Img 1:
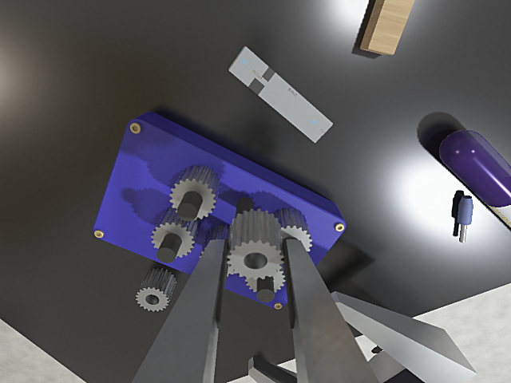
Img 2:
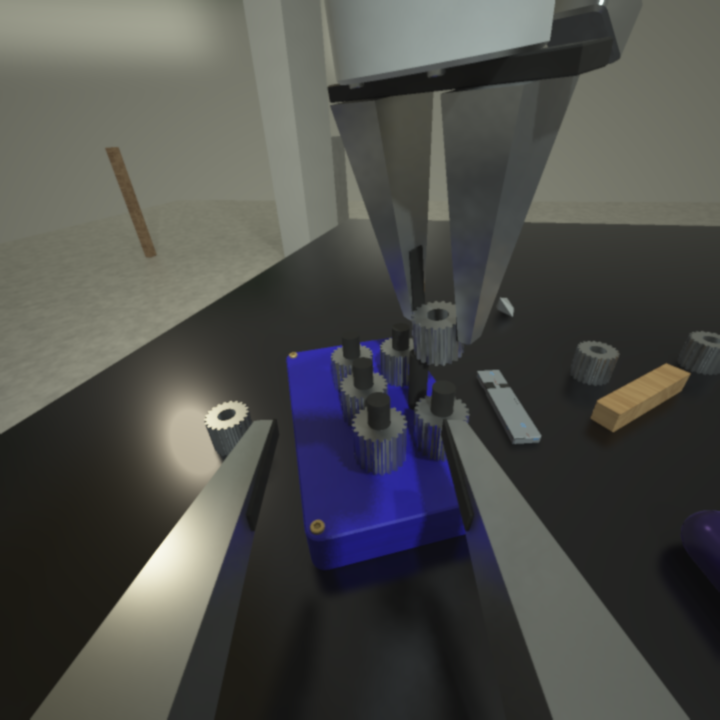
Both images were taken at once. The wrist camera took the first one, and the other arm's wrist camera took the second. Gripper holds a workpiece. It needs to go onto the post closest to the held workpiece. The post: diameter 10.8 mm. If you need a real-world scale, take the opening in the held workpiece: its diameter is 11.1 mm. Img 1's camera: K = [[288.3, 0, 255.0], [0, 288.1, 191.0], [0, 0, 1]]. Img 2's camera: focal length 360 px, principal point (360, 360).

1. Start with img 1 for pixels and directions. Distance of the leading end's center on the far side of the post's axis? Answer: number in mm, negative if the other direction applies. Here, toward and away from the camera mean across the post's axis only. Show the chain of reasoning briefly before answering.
Img 1: leading end at (255, 228), post at (242, 236)
Img 2: leading end at (438, 350), post at (419, 353)
Let g be the gap along the axis, d the offset away from img 1's camera, and s the offset to the right in img 1
s ≈ 6.8 mm
In img 1 it looks -4.8 mm out along the axis: 0.57 g + 0.82 d - 0.03 s = -4.8
In img 2 it looks 2.0 mm out along the axis: 0.85 g - 0.38 d - 0.36 s = 2.0
Solving: g = 2.1 mm, d = -7.1 mm
So: -7.1

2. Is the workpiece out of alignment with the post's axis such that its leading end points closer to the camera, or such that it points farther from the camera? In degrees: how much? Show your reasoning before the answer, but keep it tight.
If it were straight, the workpiece would be seen about 33° from end-on
It's seen about 41° from end-on
Its rear end leans 41 - 33 = 8° farther from the camera, so its leading end points closer to the camera
So: closer, 8°
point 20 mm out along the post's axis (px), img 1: (239, 260)
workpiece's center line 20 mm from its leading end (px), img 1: (255, 257)
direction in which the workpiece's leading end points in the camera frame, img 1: [0.00, -0.56, 0.83]
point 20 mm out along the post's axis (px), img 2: (421, 319)
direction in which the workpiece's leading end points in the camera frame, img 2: [0.15, 0.77, 0.62]
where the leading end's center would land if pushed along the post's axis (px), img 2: (438, 353)
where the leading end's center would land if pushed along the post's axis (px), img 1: (255, 226)

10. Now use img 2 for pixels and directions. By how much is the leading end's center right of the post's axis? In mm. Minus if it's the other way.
9.8
